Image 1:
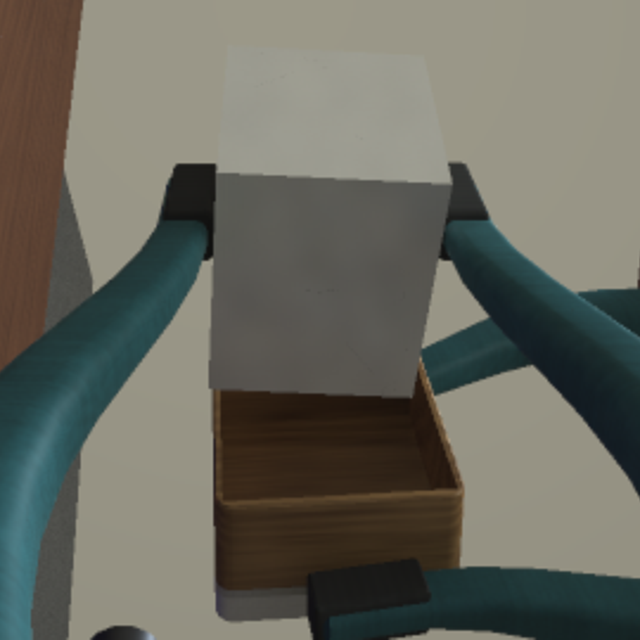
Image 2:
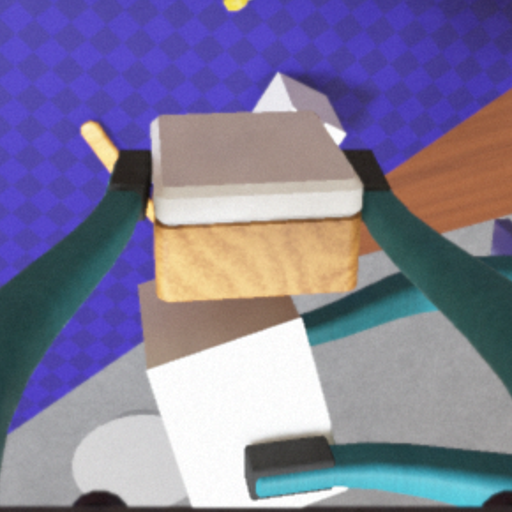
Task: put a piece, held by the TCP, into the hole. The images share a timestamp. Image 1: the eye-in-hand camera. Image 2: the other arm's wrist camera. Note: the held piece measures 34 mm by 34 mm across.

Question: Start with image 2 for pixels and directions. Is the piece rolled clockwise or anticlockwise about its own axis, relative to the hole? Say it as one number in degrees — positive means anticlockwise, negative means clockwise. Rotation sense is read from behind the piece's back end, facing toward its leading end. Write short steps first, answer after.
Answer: Across its leading end, its midline runs from (142, 323) to (281, 276)
Matched to the hole, that would run from (141, 320) to (282, 279)
So it's rolled about 4° clockwise
=> -4

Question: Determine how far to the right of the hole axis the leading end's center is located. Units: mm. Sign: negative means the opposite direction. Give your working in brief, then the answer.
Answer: Leading end at (212, 300), hole at (245, 243)
Gap along the axis ≈ 16.1 mm
Pushed straight in, it lands at (212, 238)
Its miss has a component of 33.3 px to the left
Scale that way ≈ 4.44 px/mm
Offset = 33.3 / 4.44 = 7.5 mm
=> -7.5

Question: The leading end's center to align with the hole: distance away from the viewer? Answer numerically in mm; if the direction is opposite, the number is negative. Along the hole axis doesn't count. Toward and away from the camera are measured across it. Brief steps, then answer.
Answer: Image 2: leading end at (212, 300), hole at (245, 243)
Image 1: leading end at (308, 314), hole at (327, 416)
Let g be the gap along the axis, d the offset away from image 2's camera, and s the offset to the right in image 2
s ≈ -7.5 mm
In image 2 it looks 13.0 mm out along the axis: 0.86 g - 0.51 d - 0.01 s = 13.0
In image 1 it looks -3.7 mm across the axis (right is positive): -0.97 d + 0.25 s = -3.7
Solving: g = 16.1 mm, d = 1.9 mm
=> -1.9

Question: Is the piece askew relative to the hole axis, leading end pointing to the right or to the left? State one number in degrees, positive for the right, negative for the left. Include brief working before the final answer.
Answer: Leading end at (212, 300)
30 mm back along its center line: (244, 405)
If it were straight, that would be at (212, 407)
The difference has a component of 32.1 px to the right
At about 4.12 px/mm, that's 32.1 / 4.12 = 7.8 mm
Its back end leans asin(7.8 / 30) = 15° that way, so its leading end points to the left
=> -15
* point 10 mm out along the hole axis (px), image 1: (328, 367)
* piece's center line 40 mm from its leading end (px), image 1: (327, 137)
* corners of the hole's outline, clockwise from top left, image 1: (219, 357), (411, 349), (458, 488), (222, 501)
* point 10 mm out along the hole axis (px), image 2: (245, 282)
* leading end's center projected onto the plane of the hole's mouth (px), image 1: (307, 391)

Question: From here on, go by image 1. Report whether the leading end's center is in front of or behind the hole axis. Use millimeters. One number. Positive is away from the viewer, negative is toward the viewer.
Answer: +6.9

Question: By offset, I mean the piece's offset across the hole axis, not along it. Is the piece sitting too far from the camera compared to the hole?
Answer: Yes

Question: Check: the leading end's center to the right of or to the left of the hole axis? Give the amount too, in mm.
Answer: left, 3.6 mm
